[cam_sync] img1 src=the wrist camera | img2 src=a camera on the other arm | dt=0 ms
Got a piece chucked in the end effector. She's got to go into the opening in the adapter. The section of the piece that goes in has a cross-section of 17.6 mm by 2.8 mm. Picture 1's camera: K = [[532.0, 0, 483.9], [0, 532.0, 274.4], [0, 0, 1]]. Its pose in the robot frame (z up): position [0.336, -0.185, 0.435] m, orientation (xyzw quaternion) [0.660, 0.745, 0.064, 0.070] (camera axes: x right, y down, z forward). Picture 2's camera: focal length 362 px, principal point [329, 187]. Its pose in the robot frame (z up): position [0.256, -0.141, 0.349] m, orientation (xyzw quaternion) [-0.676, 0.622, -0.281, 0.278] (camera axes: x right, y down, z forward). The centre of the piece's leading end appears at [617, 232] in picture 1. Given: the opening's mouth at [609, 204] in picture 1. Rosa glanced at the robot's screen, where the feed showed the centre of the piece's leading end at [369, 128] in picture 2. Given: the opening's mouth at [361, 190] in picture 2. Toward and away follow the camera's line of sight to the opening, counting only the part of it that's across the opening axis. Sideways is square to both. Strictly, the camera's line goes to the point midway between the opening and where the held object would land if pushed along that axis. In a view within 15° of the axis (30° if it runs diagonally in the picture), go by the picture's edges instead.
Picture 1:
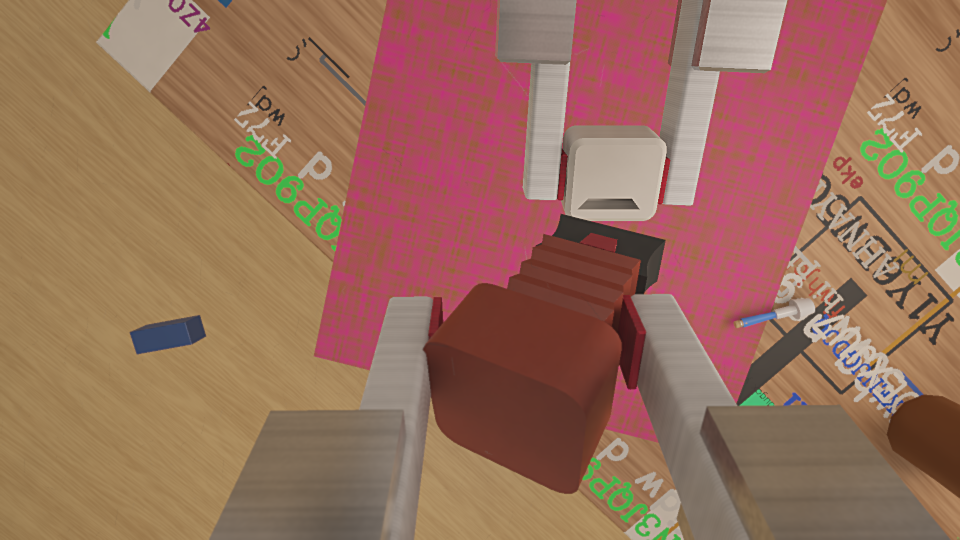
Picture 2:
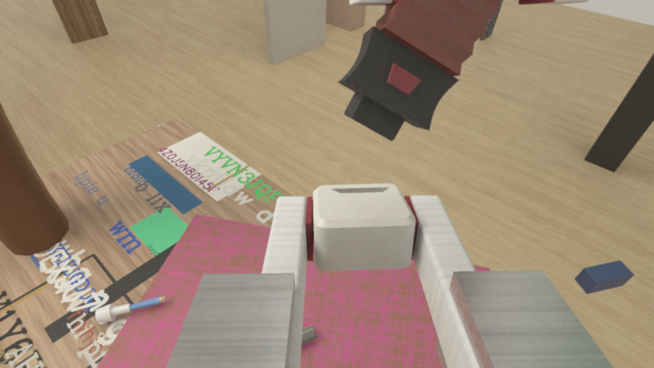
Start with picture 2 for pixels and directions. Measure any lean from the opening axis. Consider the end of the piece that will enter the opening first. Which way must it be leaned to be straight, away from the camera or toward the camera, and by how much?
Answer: Away from the camera, 16°
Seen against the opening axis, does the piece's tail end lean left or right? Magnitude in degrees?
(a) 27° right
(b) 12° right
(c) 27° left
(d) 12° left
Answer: a
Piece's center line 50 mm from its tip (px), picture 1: [541, 354]
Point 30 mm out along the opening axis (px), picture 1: [633, 248]
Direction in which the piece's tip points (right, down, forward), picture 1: [0.49, -0.58, 0.65]
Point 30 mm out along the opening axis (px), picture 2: [363, 95]
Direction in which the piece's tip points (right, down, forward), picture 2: [-0.48, 0.86, 0.17]
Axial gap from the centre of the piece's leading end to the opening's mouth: 20 mm
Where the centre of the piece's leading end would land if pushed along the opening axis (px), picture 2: [366, 190]
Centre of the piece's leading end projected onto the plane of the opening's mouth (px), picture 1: [603, 203]
